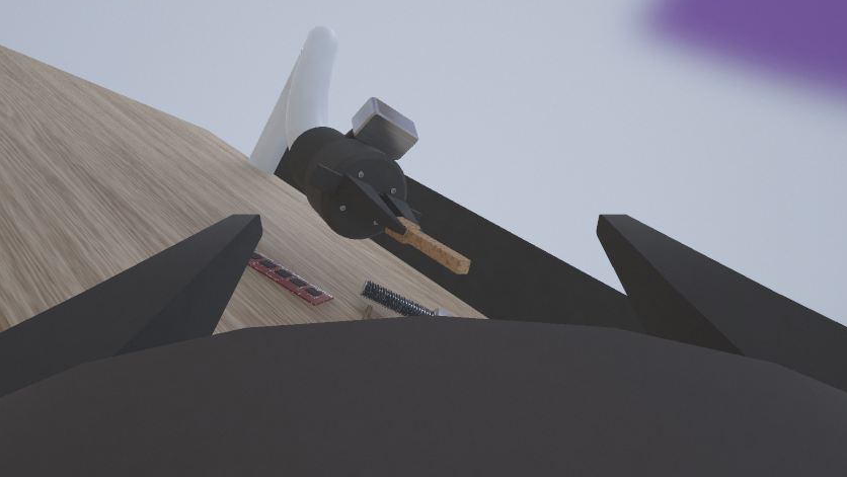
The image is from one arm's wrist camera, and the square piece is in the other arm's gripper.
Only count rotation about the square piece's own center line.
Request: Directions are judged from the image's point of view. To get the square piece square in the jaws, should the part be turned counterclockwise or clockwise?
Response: clockwise
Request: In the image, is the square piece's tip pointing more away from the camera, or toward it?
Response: toward
